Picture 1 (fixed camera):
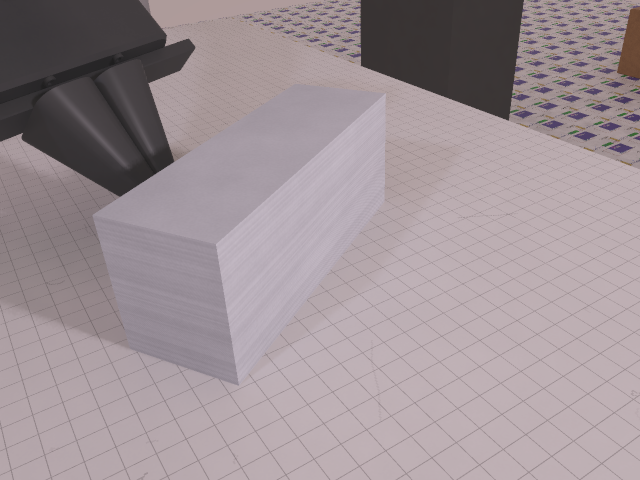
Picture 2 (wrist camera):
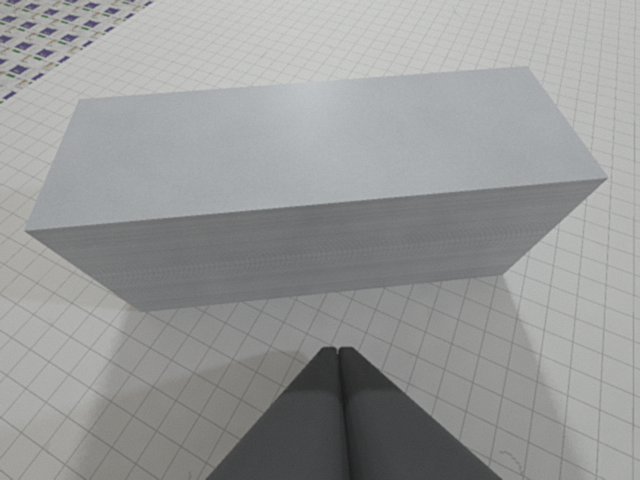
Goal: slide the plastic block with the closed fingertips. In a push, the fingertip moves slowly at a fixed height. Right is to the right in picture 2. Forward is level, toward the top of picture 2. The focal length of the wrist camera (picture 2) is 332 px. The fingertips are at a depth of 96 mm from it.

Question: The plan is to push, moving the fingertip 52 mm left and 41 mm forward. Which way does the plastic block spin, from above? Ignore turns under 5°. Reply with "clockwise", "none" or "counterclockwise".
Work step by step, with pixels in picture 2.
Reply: The push goes from [337, 353] to [187, 234].
In picture 2, it goes mostly left.
The center of mass is at [319, 198]. Projected to the push's height, it's at [319, 225].
The push's line passes below the center of mass.
Pushing left, below the center of mass, turns it clockwise.
Answer: clockwise
